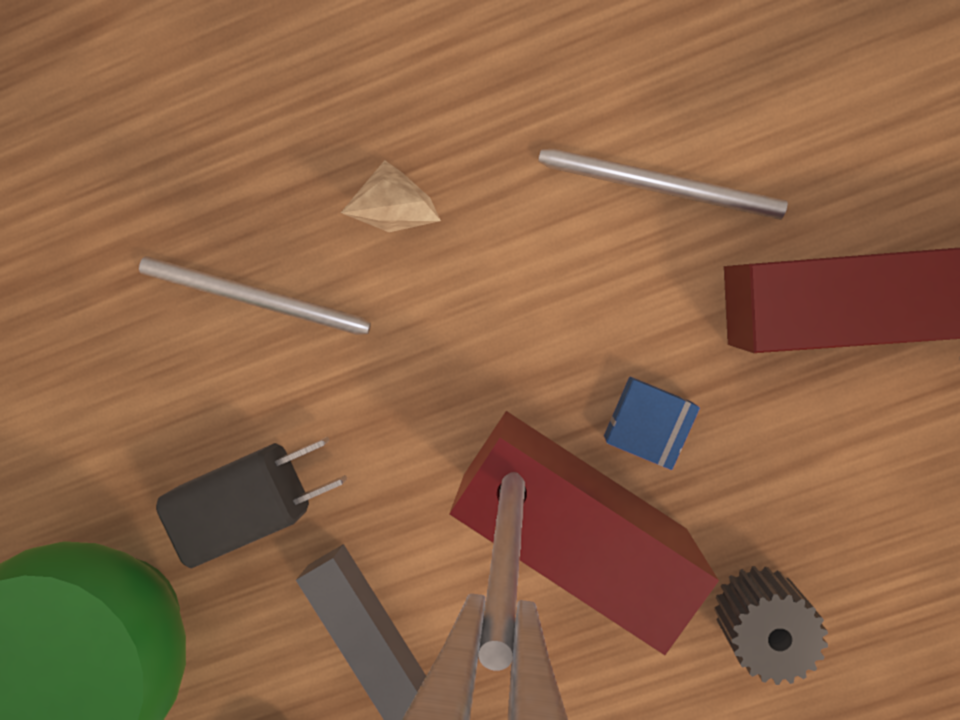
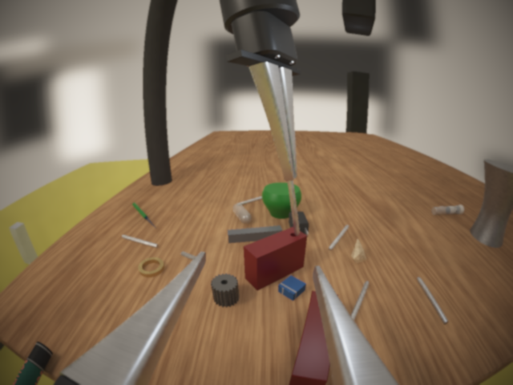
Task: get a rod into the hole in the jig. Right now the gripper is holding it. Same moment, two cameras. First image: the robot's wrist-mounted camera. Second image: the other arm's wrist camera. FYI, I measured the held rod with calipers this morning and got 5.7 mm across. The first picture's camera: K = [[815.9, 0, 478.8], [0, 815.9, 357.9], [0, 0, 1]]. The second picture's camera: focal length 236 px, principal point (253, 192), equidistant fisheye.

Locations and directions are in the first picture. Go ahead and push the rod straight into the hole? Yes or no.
No. Tilt the rod's rear end 10° toward the top of the picture, pivoting on its tip. Move the rod 4.0 mm toward the bottom of the picture. Then push it straight in.
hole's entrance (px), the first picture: (511, 493)
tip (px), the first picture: (513, 478)
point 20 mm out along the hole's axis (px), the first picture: (509, 516)
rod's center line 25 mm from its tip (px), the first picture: (508, 525)
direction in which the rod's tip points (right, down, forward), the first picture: [0.08, -0.27, 0.96]
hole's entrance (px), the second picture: (293, 234)
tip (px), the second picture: (297, 235)
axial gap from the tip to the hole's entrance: 0.5 mm
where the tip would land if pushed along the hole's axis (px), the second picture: (297, 235)
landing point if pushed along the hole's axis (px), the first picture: (513, 478)
